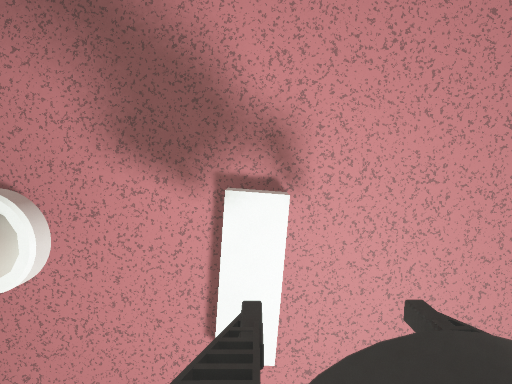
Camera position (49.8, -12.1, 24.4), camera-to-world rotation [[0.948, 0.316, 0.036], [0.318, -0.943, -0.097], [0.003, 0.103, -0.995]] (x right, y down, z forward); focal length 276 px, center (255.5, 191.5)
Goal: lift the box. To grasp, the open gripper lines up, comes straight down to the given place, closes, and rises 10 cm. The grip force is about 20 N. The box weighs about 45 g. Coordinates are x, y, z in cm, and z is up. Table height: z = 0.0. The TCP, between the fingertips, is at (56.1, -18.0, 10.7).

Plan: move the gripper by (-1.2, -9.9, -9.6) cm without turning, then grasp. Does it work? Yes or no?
Yes

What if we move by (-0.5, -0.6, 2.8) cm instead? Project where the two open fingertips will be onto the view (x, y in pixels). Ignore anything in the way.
(246, 355) and (421, 354)

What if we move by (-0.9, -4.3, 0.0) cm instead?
(219, 378) and (357, 377)
